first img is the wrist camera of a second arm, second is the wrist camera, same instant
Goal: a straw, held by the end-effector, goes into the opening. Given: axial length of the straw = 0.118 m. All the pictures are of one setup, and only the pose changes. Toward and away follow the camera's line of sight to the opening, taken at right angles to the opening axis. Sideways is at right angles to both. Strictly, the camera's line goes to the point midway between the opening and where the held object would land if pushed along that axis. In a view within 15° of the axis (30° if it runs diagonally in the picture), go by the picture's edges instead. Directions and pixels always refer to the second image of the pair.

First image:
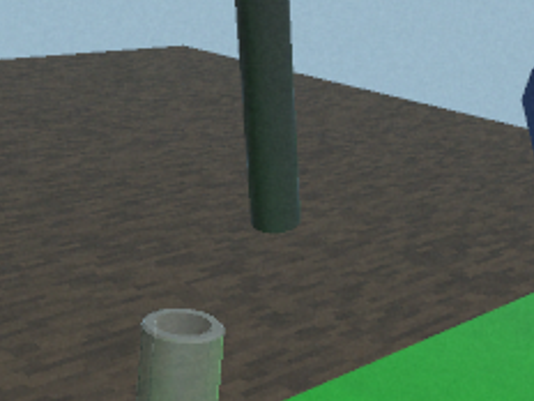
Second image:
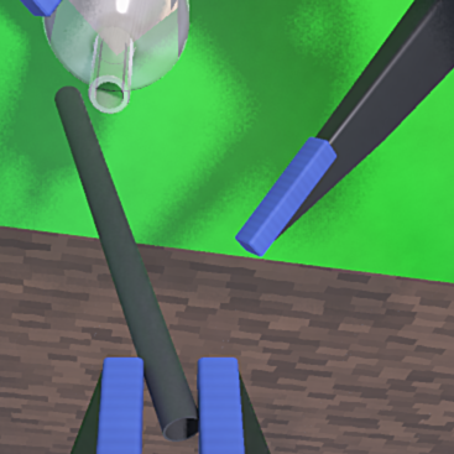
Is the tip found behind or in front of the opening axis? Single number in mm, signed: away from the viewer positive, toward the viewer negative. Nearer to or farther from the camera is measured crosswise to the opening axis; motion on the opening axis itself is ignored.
-7
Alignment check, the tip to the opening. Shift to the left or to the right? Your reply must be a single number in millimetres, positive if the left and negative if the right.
-12
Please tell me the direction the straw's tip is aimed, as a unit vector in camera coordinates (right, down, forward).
[-0.27, -0.75, 0.61]
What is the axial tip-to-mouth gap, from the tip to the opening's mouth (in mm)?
17

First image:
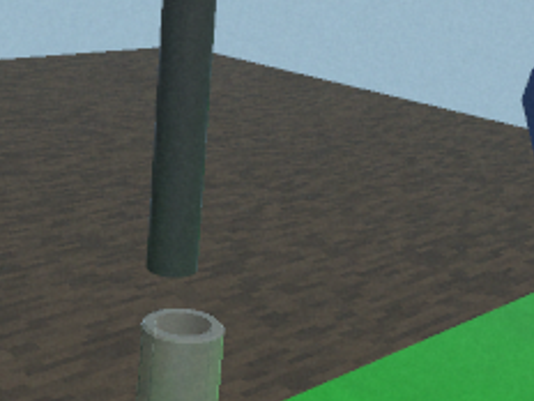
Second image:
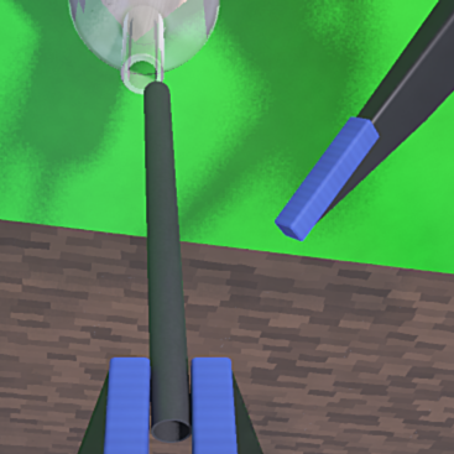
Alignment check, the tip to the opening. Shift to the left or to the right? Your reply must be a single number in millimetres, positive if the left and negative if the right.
4
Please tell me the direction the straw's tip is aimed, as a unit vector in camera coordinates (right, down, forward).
[-0.04, -0.77, 0.63]
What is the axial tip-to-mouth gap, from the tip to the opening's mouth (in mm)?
10

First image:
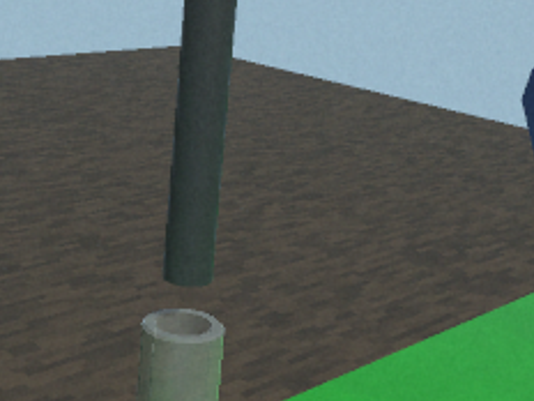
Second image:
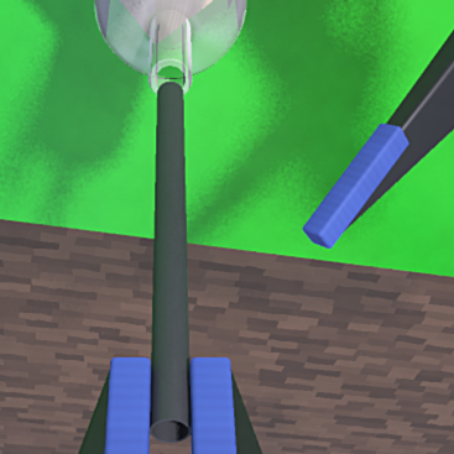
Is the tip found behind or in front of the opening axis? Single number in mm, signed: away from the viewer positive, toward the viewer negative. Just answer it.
0
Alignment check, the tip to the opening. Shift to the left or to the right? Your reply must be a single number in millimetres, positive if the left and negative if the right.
0
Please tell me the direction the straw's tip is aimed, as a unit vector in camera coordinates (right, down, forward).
[0.00, -0.77, 0.64]
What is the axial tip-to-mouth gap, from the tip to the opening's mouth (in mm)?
8

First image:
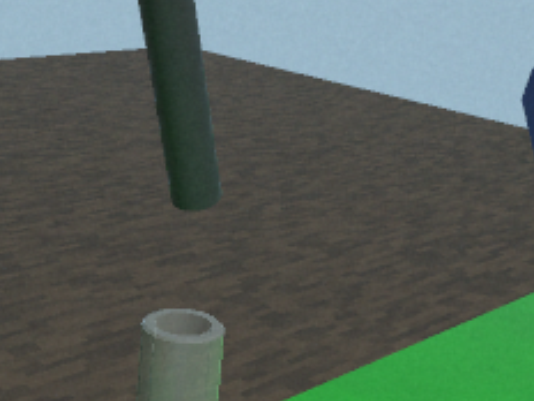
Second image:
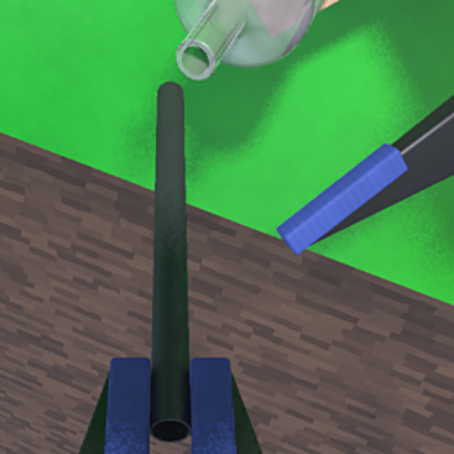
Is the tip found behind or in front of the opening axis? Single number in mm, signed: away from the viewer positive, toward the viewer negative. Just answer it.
0
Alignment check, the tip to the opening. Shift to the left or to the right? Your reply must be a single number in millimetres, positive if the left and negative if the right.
0
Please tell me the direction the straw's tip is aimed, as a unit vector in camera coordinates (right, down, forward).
[0.00, -0.77, 0.64]
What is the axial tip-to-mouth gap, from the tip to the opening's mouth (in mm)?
21
